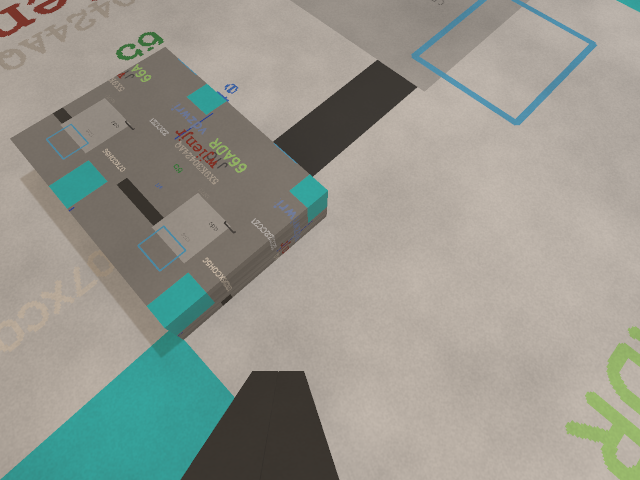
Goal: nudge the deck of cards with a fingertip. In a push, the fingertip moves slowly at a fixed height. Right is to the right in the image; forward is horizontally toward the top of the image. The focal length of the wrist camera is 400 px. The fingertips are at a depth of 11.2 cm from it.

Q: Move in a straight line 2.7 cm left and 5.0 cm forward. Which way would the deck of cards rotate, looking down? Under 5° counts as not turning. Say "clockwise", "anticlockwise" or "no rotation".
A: no rotation

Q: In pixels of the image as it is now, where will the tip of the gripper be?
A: [202, 220]
